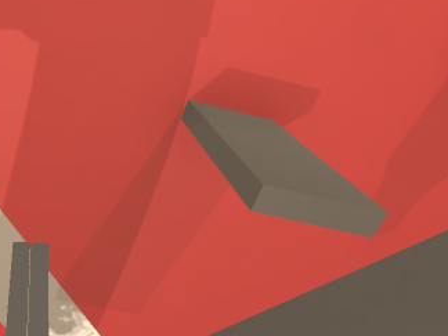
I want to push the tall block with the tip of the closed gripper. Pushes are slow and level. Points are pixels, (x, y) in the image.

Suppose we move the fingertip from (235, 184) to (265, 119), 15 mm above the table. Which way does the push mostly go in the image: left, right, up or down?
up

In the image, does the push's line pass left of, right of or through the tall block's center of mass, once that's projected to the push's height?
Right of it

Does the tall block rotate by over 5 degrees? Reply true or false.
true
